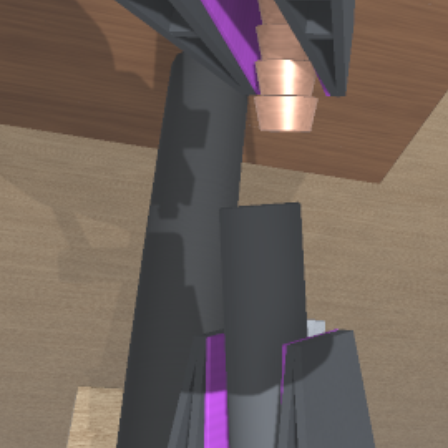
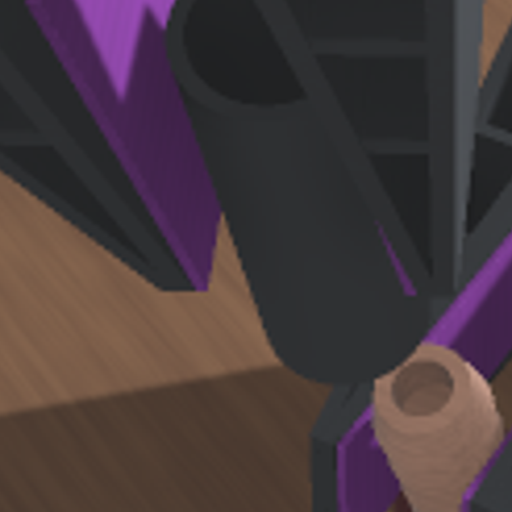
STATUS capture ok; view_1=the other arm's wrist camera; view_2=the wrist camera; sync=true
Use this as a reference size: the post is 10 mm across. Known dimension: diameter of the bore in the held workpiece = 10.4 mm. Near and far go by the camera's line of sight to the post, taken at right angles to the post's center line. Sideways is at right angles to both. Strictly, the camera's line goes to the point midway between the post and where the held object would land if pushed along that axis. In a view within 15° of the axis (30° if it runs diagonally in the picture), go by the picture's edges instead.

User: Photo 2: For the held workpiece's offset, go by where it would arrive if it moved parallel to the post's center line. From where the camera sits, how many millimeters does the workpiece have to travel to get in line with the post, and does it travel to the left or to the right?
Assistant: 3 mm, to the right

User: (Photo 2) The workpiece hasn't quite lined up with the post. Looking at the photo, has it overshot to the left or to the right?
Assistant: It has overshot to the left.

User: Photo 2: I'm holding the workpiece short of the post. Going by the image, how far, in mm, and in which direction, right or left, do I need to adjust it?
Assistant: 3 mm, right

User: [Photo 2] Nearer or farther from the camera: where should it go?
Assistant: nearer

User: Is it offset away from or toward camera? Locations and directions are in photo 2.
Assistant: Away

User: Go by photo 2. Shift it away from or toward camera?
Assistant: Toward

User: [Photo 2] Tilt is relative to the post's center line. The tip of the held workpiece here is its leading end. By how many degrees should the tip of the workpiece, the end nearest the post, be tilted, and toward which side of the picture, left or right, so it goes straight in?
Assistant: 4° to the right

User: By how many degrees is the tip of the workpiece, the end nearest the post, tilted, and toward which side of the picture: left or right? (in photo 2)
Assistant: 4° to the left

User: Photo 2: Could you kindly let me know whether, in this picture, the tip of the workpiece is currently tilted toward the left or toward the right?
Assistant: The tip is tilted toward the left.

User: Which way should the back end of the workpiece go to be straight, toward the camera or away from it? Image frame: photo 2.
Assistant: Away from the camera, by 3°.

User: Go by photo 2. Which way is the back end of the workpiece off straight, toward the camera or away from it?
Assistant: Toward the camera, by 3°.
